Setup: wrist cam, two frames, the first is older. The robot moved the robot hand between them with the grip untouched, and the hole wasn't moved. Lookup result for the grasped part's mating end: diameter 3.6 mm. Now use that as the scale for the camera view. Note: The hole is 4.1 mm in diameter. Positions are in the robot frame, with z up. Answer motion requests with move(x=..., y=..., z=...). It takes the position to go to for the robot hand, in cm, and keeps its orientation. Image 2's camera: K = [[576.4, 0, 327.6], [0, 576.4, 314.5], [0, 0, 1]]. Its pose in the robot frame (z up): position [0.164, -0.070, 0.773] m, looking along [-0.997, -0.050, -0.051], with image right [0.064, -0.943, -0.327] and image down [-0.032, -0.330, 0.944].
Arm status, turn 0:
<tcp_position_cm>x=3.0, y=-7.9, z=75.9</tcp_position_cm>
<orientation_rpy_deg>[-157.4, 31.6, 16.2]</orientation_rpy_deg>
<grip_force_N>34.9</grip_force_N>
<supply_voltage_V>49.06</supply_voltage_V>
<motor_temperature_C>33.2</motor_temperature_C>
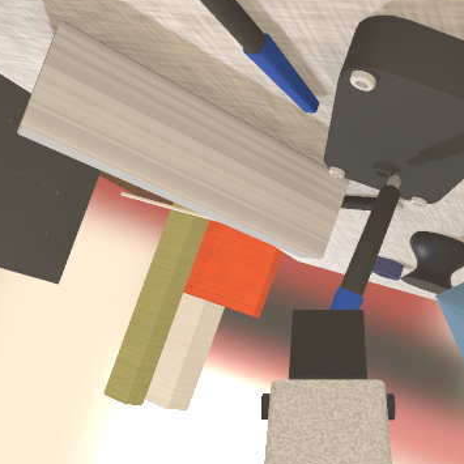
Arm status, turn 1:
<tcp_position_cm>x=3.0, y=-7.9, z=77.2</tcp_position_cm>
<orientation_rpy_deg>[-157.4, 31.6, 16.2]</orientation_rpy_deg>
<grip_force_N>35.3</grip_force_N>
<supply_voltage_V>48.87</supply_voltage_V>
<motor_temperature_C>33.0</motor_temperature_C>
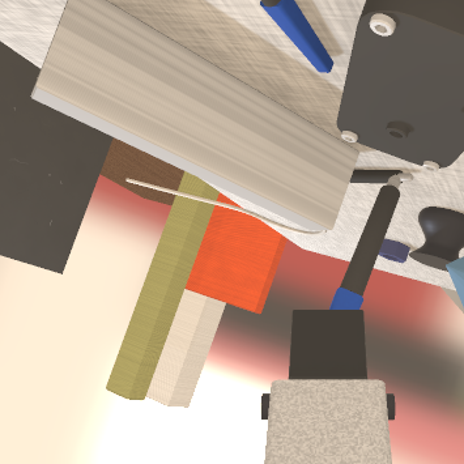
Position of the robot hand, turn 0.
x=3.0, y=-7.9, z=75.9
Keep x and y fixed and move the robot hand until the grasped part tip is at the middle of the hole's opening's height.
move(x=3.0, y=-7.9, z=75.7)
